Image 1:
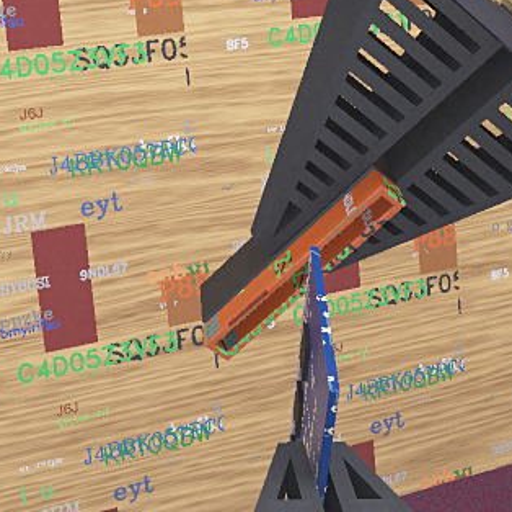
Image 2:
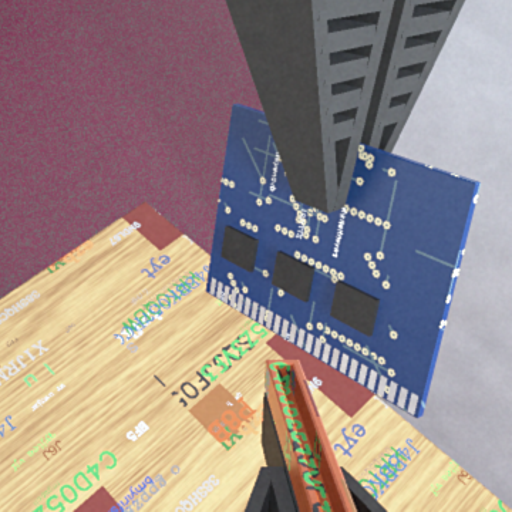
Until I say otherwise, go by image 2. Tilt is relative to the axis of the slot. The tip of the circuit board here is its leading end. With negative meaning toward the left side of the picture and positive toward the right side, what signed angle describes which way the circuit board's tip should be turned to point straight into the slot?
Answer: +6°

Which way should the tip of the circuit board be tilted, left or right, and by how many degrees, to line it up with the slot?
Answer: Right, 6 degrees

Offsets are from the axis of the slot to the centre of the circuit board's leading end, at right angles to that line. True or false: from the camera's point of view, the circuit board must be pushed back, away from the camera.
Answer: False

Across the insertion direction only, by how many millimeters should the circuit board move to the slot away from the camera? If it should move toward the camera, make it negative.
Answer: -4.1 mm

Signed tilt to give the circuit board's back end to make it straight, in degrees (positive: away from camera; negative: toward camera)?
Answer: -2°

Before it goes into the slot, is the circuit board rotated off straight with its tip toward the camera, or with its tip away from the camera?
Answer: It's rotated with its tip toward the camera.

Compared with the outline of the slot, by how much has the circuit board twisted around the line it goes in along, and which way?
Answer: Anticlockwise, 38°.

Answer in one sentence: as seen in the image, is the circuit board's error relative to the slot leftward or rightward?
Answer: Its error is leftward.

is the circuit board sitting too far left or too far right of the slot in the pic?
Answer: too far left
